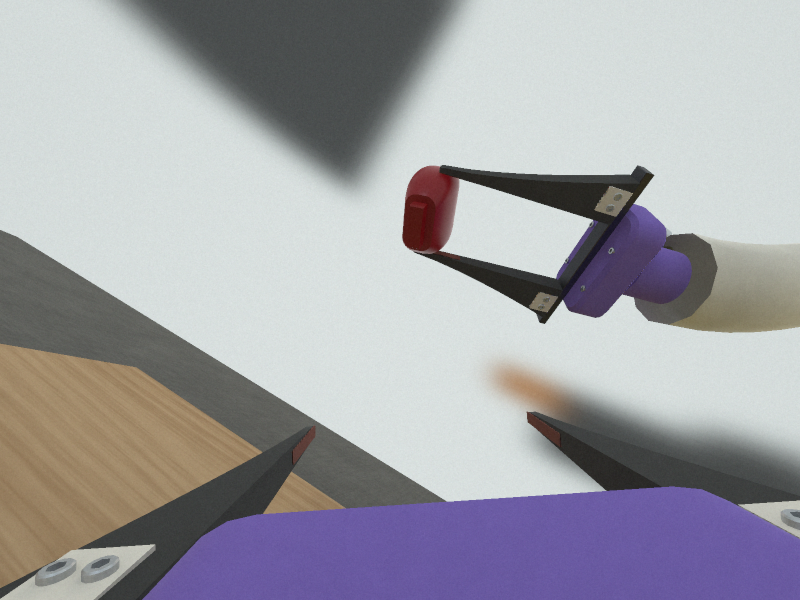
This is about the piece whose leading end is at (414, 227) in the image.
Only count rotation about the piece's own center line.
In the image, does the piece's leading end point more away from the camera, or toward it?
toward
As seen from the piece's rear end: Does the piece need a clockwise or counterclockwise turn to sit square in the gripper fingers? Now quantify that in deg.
counterclockwise, 13°
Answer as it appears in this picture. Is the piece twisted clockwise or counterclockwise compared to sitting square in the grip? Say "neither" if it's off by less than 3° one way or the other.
counterclockwise
